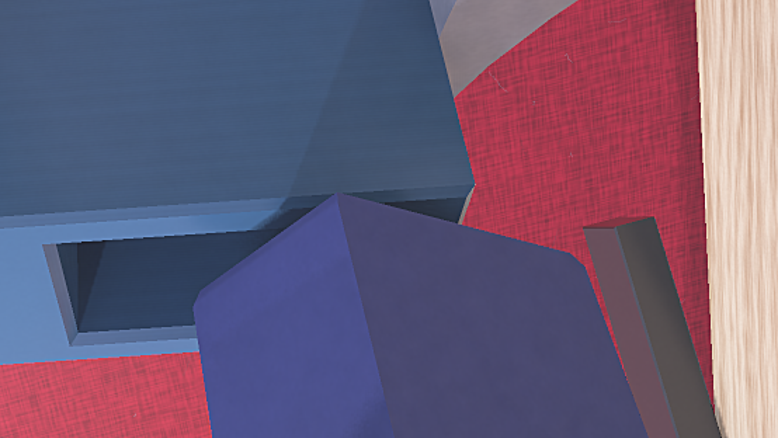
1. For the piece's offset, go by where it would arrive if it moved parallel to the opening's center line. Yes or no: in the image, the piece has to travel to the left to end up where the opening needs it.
Yes
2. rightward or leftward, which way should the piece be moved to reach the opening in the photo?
leftward
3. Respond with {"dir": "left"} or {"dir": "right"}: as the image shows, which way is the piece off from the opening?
{"dir": "right"}
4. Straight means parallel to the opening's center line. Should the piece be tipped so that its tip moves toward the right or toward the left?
Its tip should move toward the right.
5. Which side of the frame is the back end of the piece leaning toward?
Right
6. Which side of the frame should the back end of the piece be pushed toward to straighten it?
Left
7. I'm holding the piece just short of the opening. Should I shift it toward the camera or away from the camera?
I should shift it away from the camera.
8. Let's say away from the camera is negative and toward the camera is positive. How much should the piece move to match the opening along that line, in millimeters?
-4.1 mm
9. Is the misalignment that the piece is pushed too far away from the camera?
No
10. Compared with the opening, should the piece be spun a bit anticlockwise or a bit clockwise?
anticlockwise
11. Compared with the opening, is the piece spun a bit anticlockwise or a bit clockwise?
clockwise
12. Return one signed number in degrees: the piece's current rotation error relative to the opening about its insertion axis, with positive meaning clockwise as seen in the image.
37
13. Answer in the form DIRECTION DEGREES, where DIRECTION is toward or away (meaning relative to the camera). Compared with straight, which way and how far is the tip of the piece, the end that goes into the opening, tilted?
toward 2
